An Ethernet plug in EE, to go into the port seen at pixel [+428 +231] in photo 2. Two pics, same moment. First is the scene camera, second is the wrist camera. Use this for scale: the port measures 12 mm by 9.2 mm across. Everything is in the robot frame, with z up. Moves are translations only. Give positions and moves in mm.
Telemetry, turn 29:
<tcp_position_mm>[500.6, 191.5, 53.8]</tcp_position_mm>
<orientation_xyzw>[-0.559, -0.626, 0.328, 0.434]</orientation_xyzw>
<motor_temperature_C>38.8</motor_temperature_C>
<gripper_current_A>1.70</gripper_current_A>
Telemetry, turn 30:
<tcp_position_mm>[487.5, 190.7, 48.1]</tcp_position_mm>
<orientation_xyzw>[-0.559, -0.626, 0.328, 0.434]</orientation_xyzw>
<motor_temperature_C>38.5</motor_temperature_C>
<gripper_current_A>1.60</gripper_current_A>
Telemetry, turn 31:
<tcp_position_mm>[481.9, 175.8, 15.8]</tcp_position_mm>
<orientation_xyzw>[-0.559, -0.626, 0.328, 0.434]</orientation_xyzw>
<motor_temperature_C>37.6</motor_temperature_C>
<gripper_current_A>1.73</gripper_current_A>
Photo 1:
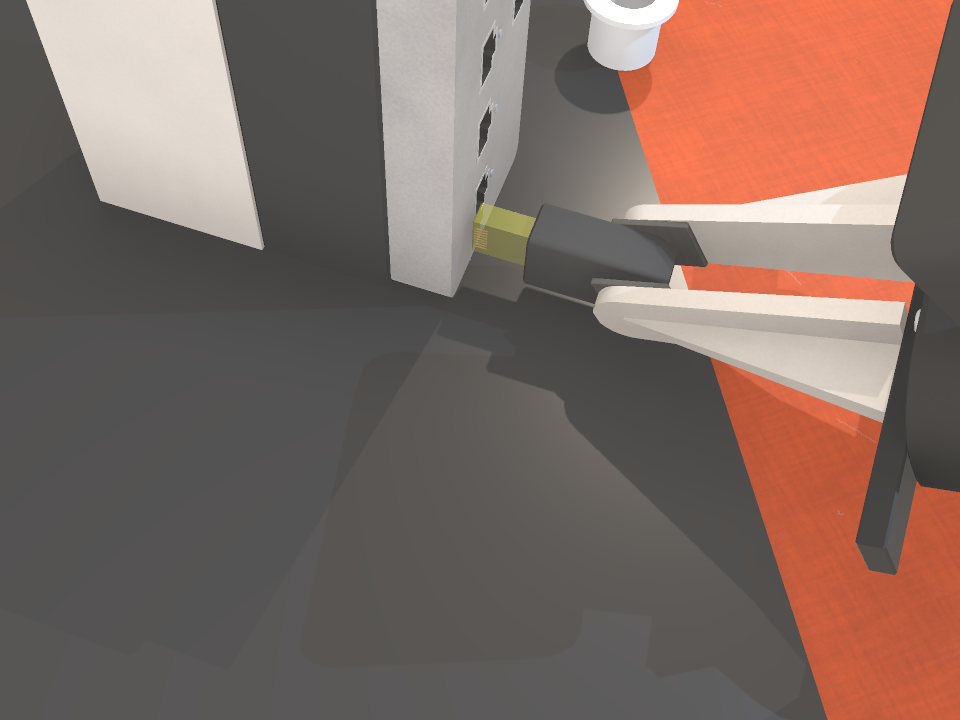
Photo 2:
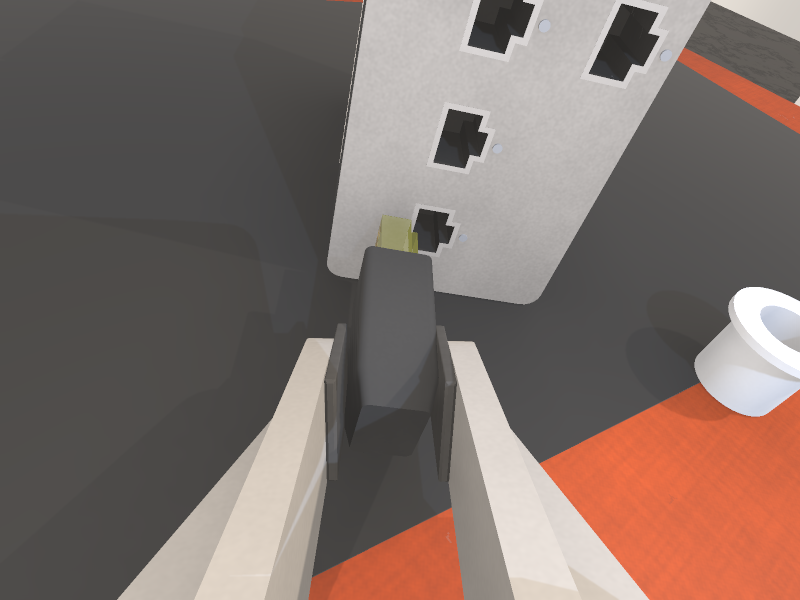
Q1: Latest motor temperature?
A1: 37.6 C
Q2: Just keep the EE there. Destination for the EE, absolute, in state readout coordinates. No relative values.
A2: [481.9, 175.8, 15.8]
